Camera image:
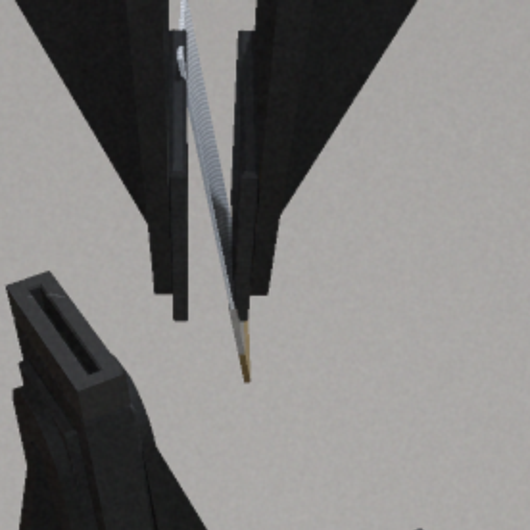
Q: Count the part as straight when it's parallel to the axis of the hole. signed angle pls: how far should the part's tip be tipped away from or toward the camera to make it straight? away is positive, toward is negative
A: +6°
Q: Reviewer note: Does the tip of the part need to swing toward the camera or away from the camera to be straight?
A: The tip needs to swing 6° away from the camera.
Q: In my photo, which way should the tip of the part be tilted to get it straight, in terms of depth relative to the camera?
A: Away from the camera
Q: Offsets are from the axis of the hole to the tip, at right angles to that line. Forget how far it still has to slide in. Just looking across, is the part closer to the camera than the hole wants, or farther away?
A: closer
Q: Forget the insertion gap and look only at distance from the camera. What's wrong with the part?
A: Too close to the camera.
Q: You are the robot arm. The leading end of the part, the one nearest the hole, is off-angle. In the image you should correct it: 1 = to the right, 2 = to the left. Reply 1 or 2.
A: 2
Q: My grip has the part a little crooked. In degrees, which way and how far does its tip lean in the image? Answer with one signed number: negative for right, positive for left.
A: -6°
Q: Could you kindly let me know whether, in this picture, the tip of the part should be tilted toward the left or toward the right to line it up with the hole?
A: The tip should be tilted toward the left.
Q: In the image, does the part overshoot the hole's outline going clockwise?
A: Yes.
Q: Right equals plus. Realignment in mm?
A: -23 mm
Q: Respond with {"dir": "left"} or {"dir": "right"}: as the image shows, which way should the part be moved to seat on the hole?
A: {"dir": "left"}
